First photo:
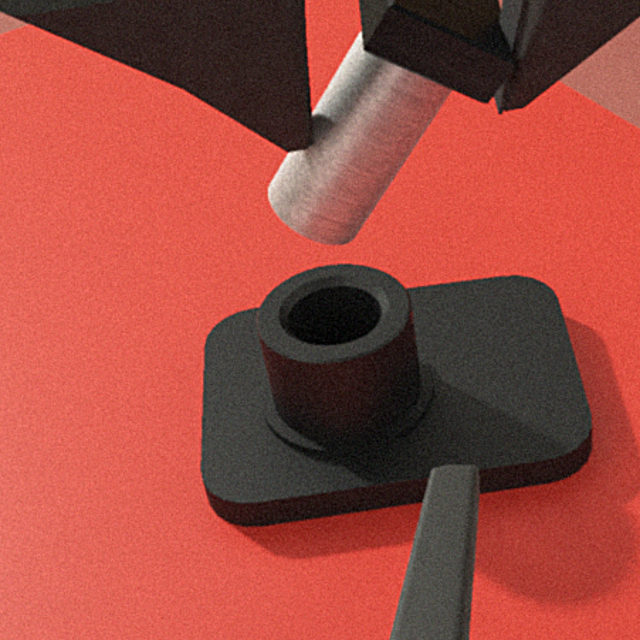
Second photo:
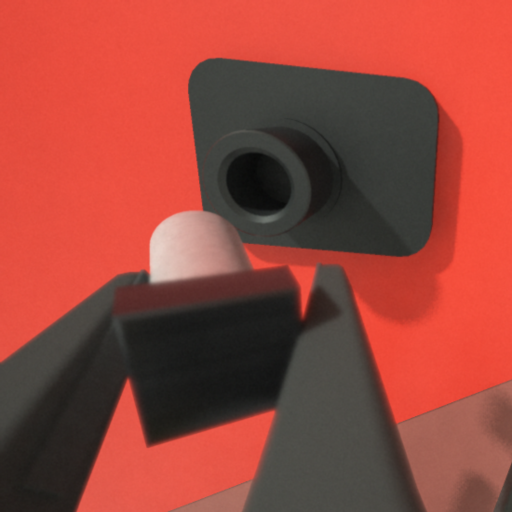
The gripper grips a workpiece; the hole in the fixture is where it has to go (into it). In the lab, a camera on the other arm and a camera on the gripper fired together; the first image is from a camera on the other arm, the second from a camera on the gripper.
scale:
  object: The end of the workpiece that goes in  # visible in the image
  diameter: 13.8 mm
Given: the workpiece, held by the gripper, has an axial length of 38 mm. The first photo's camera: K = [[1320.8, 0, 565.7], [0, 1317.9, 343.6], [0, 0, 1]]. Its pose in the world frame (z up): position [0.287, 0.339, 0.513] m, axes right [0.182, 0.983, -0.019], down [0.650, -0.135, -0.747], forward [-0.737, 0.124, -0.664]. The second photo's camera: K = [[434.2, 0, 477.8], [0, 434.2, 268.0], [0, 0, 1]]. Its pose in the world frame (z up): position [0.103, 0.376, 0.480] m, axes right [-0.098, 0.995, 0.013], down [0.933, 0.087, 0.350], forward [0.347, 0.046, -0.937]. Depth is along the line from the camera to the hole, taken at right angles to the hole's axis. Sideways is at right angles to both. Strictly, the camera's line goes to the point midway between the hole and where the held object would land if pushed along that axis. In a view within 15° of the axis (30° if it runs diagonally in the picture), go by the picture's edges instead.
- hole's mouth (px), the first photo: (333, 309)
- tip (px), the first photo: (313, 210)
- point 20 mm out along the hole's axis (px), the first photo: (315, 204)
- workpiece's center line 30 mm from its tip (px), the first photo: (417, 45)
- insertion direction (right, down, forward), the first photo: [0.02, 0.75, 0.66]
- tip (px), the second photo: (197, 247)
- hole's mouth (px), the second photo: (256, 185)
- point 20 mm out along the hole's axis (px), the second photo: (205, 204)
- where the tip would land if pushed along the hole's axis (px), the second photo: (259, 216)
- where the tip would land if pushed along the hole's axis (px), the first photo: (336, 338)

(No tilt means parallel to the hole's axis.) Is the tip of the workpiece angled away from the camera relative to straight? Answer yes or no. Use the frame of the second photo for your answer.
yes

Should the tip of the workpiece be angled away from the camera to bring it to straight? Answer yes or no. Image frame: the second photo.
no

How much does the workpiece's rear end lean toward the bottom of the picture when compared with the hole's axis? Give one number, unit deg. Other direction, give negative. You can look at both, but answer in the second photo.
19

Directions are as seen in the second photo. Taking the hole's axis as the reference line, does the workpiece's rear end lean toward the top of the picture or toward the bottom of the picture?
down

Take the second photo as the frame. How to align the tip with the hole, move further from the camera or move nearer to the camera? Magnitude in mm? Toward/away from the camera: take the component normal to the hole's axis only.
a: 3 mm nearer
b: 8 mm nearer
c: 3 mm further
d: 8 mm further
a

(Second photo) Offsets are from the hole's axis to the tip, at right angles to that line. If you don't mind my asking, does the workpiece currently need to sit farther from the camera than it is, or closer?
closer

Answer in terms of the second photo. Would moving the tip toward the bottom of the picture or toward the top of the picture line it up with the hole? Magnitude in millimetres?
up, 6 mm

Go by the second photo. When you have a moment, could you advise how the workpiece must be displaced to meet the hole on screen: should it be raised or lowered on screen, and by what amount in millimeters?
Raised, 6 mm
